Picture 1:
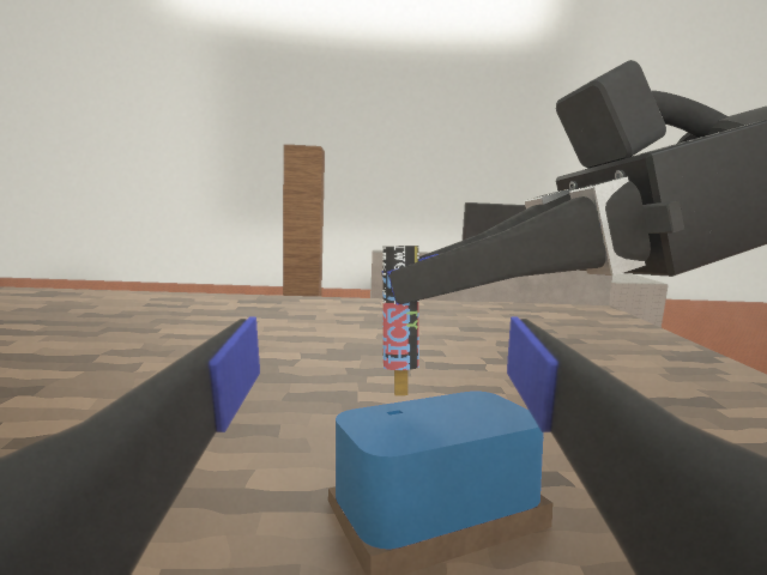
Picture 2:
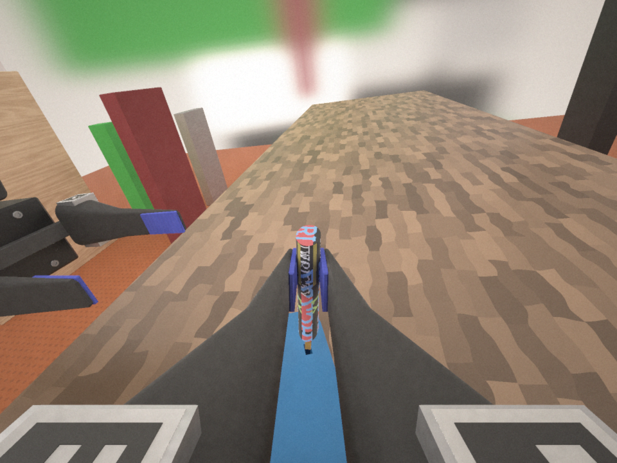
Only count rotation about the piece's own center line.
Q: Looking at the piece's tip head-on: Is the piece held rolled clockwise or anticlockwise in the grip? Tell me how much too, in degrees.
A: Anticlockwise, 5°
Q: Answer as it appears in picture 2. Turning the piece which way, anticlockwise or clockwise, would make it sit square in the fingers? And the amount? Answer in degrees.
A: Anticlockwise, 5°
